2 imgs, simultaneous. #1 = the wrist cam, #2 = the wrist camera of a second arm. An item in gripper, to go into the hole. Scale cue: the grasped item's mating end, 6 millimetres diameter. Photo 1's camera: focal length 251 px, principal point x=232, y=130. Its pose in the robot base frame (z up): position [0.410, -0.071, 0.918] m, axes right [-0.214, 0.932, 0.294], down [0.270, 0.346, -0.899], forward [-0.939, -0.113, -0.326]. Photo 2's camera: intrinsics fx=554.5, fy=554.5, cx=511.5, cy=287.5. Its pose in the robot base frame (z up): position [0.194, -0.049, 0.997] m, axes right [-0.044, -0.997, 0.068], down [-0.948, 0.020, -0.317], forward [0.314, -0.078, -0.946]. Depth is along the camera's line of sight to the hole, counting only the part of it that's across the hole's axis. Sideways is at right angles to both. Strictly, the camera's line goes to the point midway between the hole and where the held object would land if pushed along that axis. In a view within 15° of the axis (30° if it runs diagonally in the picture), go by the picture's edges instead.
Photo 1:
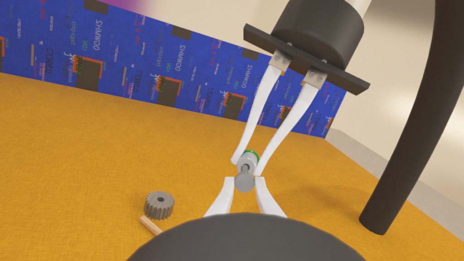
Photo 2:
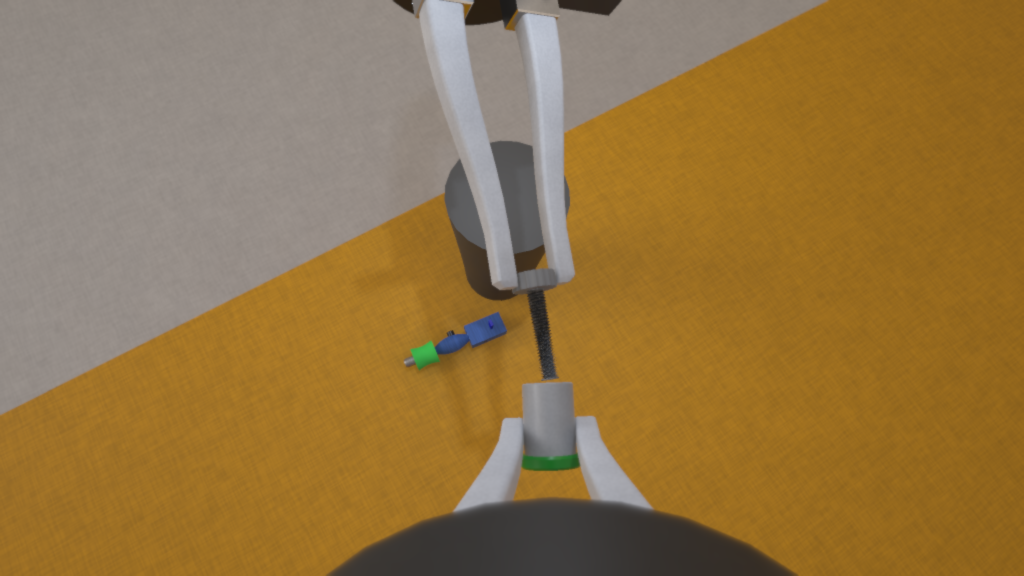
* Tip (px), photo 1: x=244, y=167
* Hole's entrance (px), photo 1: x=245, y=167
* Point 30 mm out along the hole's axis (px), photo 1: x=240, y=179
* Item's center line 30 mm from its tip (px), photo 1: x=244, y=181
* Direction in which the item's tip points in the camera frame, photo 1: [0.05, -0.17, 0.98]
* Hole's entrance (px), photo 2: x=547, y=383
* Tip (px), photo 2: x=550, y=379
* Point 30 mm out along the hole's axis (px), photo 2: x=542, y=288
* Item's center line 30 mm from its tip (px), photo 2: x=534, y=286
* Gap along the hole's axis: 1.1 mm
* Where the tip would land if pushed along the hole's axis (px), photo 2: x=550, y=383
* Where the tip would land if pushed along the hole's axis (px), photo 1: x=244, y=167
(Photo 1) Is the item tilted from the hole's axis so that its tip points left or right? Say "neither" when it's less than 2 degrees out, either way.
Left
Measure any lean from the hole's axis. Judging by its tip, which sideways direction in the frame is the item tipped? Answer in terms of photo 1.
Left
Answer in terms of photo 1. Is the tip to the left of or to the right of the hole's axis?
Left
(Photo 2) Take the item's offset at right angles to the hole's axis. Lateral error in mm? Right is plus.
1.0 mm
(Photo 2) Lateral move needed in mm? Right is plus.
-1.0 mm
